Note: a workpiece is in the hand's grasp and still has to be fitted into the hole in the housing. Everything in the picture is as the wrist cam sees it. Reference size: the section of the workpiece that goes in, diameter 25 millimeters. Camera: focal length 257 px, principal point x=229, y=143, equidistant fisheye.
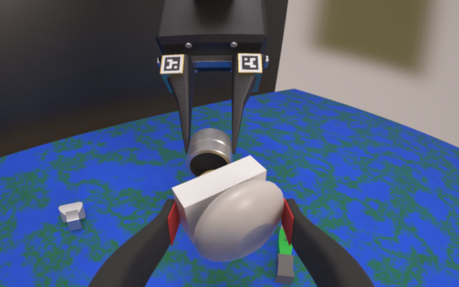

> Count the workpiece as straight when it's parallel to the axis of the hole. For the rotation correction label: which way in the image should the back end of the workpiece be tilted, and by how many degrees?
Left, 31°
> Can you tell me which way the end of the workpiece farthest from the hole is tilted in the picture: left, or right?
Right
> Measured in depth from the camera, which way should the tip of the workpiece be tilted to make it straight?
Toward the camera
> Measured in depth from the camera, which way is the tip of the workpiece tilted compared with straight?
Away from the camera
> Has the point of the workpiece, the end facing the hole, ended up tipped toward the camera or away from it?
Away from it
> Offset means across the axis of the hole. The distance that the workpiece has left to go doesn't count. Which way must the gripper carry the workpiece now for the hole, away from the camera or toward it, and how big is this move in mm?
Toward the camera, 3.3 mm.
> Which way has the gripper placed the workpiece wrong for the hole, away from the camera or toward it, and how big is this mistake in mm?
Away from the camera, 3.3 mm.
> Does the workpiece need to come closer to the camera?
Yes.
